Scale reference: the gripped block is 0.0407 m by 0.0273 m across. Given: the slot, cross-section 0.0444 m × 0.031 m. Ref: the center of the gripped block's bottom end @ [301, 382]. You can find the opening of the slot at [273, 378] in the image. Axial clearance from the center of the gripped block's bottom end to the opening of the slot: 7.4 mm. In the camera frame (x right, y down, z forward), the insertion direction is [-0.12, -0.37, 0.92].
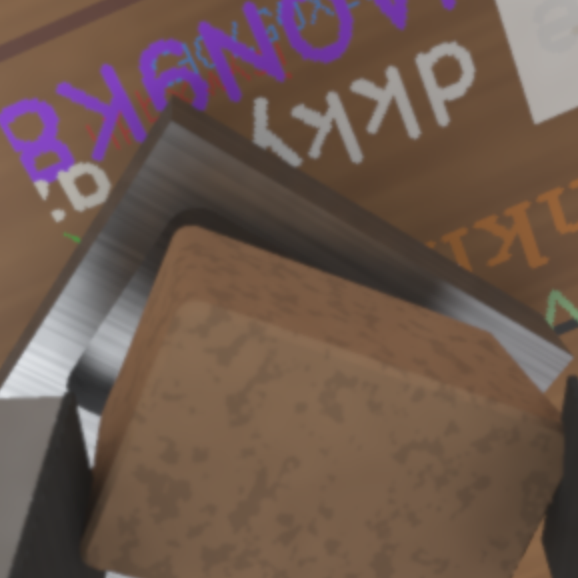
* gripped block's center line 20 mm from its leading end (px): [330, 474]
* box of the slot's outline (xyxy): [54, 195, 482, 530]
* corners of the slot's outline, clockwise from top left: [185, 195], [482, 362], [346, 530], [54, 395]
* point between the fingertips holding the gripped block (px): [323, 469]
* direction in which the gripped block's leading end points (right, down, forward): [-0.14, -0.26, 0.96]
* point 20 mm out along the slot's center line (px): [290, 482]
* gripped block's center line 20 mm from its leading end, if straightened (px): [325, 496]
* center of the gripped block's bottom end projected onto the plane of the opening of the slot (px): [294, 349]
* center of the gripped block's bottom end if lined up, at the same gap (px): [279, 412]
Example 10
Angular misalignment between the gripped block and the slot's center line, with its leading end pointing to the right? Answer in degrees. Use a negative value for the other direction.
-2
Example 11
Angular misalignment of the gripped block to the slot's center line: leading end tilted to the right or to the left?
left
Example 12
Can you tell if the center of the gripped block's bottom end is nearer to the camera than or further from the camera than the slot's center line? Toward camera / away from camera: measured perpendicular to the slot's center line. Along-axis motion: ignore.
nearer
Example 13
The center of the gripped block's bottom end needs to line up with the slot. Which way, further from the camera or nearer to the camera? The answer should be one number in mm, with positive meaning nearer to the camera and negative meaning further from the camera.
-3.6
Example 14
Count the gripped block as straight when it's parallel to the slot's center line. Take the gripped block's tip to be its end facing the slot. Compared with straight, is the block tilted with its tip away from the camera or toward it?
It's tilted with its tip away from the camera.
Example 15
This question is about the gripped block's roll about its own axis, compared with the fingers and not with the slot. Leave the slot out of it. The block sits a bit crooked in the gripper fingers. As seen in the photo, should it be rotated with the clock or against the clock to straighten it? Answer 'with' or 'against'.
against
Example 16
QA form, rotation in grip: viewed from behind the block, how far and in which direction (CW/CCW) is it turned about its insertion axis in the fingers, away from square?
25° CW
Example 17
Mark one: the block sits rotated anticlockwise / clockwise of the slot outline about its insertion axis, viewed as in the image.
anticlockwise
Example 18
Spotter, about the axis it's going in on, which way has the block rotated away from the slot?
Counterclockwise
